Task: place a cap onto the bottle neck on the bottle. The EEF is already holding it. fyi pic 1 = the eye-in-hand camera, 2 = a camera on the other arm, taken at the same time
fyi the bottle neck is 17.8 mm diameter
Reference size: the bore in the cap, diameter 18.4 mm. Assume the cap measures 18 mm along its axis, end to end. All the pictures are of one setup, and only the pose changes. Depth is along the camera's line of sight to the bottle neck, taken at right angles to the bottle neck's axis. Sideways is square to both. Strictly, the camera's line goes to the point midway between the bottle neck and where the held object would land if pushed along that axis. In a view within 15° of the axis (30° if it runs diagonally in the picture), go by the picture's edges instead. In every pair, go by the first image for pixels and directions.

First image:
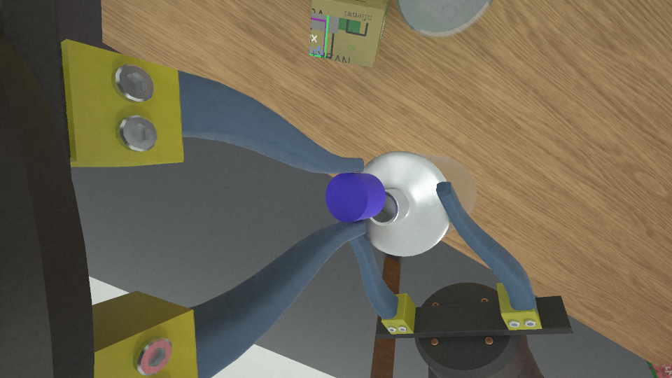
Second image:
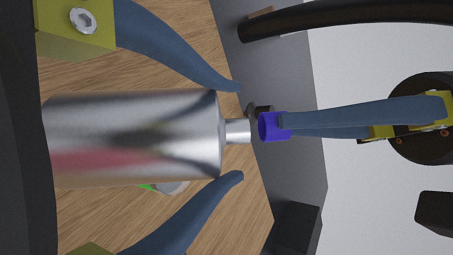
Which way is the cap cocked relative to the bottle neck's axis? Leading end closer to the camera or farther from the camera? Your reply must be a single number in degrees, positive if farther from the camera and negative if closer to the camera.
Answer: -1
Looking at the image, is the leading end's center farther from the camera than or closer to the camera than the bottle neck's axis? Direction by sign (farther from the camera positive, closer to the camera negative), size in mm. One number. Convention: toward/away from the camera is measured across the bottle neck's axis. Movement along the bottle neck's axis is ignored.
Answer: 1.7
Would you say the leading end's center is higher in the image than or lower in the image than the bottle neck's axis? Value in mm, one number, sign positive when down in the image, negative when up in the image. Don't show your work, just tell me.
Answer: -7.7

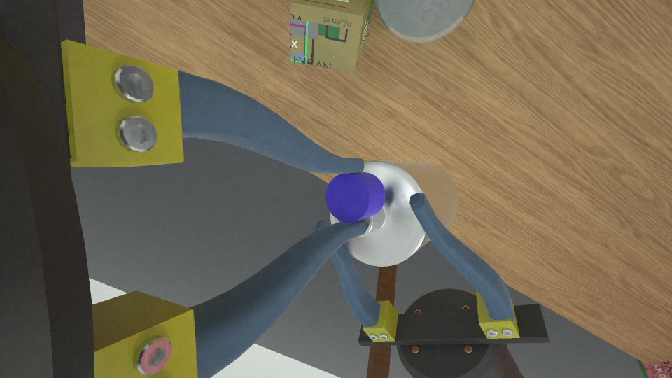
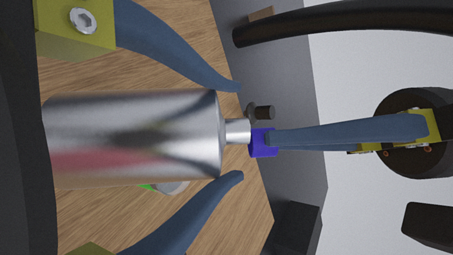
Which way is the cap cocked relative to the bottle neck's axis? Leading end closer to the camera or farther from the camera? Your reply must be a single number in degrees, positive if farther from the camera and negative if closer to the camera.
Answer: 0
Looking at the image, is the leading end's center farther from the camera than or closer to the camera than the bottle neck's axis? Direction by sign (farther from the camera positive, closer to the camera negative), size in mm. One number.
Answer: -9.6
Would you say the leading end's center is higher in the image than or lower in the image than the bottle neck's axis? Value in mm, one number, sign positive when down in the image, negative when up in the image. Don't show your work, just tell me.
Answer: -10.8

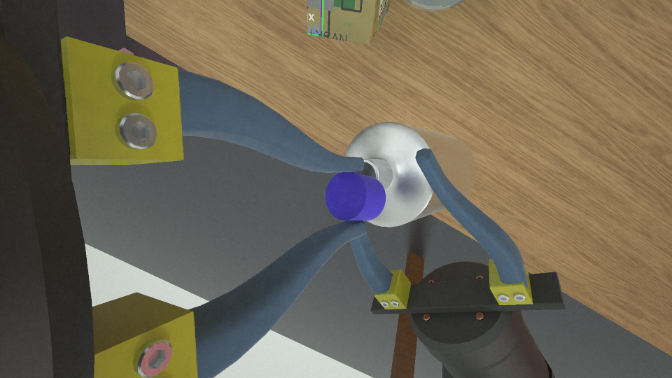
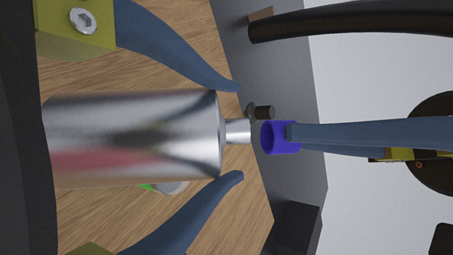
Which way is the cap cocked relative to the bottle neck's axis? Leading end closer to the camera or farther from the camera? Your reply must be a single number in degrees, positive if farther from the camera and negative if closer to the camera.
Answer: 2
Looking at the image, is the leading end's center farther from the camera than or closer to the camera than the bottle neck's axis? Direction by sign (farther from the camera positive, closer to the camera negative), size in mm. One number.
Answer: -5.7
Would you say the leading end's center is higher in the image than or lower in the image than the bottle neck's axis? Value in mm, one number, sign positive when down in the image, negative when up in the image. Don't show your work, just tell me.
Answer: 11.0

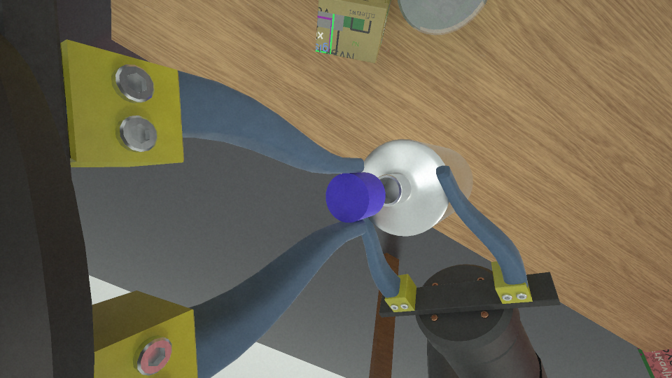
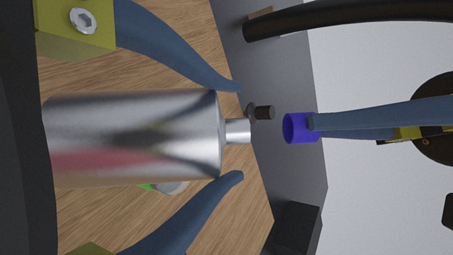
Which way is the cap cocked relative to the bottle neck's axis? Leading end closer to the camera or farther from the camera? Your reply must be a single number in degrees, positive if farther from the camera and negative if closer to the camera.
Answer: 0
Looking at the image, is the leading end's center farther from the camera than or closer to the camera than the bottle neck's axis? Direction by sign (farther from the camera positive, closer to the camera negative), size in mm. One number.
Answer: 0.0
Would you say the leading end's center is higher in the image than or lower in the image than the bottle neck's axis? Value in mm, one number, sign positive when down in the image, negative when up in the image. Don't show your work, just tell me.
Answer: 0.0

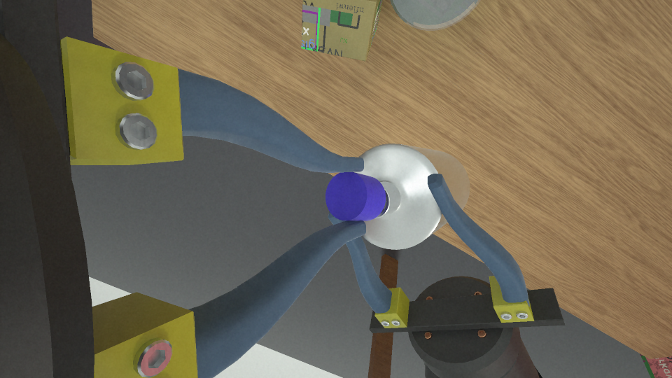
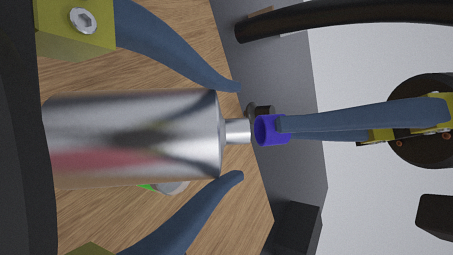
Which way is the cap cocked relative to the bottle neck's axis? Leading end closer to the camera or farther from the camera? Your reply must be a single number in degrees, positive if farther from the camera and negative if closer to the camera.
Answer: -2
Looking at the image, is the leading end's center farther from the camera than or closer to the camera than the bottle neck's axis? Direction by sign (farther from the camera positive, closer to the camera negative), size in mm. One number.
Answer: -0.6
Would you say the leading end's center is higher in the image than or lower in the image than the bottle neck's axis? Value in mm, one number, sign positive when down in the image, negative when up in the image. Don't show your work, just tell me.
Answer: -2.0

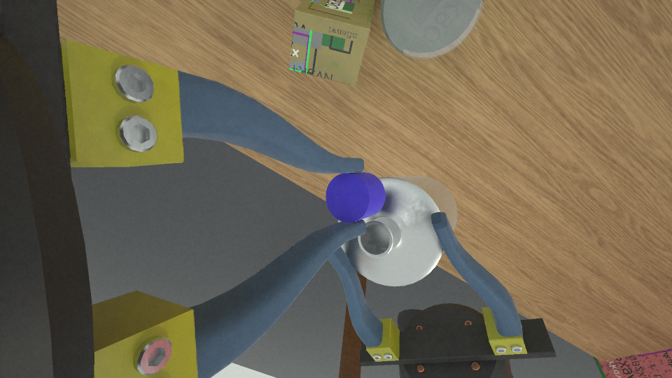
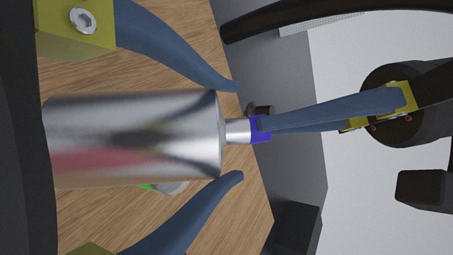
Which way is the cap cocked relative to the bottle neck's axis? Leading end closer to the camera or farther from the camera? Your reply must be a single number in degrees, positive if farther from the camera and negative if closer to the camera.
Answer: -6
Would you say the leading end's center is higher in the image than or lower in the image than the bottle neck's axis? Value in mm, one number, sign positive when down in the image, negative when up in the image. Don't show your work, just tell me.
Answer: -21.5
